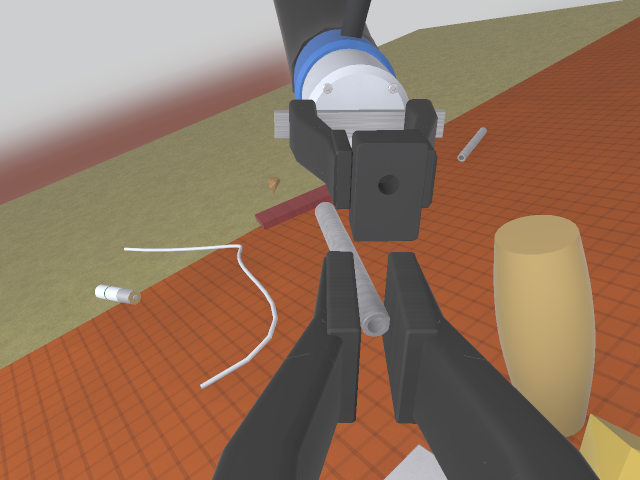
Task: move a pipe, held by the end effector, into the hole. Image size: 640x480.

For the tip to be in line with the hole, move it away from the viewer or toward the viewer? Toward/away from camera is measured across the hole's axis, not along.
Away
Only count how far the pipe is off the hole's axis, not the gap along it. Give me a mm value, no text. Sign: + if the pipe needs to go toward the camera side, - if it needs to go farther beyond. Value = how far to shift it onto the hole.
-7
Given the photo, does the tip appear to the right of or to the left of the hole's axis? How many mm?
24 mm left
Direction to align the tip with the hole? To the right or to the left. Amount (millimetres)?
24 mm right
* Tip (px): [324, 211]
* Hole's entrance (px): [388, 184]
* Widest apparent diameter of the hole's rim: 22 px
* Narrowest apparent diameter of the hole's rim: 19 px
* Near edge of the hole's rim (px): [386, 175]
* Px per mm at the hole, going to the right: 2.8
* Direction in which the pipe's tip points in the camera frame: [-0.18, -0.47, 0.86]
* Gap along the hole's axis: 22 mm
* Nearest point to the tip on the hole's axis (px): [400, 209]
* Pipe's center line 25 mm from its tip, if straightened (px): [330, 249]
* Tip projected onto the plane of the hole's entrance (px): [321, 186]
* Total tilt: 7.5°
